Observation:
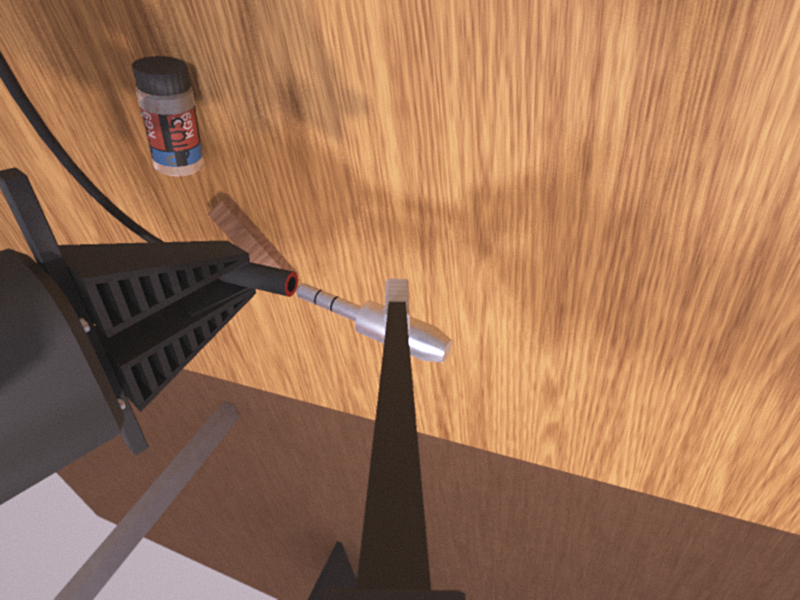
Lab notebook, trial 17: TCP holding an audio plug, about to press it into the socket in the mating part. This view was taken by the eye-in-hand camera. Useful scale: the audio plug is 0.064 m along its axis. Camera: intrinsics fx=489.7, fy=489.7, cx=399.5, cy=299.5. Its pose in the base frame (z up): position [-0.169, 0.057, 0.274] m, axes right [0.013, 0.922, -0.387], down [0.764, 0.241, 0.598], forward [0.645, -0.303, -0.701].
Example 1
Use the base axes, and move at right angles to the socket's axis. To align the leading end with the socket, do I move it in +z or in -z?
-z
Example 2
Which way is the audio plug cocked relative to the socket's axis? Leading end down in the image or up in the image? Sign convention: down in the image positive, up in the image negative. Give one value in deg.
-8.5
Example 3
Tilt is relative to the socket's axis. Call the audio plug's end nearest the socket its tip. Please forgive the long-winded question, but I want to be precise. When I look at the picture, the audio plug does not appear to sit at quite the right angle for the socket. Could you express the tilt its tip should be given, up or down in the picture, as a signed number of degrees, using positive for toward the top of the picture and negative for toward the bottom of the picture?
-8.5°
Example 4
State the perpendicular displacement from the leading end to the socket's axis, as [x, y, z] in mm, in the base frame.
[-0.2, -0.1, -1.6]
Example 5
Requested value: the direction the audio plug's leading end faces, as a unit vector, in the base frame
[-0.05, -0.99, -0.11]
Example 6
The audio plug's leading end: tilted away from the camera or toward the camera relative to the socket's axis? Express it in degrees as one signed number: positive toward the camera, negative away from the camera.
-4.5
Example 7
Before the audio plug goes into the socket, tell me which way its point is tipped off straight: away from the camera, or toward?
Away
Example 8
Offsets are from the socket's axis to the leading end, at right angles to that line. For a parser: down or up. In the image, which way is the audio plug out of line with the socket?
down
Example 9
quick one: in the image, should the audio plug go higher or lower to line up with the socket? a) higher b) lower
a
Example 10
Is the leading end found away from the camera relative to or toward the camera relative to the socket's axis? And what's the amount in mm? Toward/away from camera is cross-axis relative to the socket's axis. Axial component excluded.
toward, 1.0 mm
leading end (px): (300, 289)
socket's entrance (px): (291, 284)
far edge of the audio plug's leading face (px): (302, 290)
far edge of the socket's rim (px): (295, 285)
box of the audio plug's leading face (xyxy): [296, 284, 303, 294]
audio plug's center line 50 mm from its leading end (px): (411, 336)
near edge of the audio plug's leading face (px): (297, 288)
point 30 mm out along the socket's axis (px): (360, 299)
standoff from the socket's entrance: 4.6 mm
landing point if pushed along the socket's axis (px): (289, 287)
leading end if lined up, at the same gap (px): (301, 286)
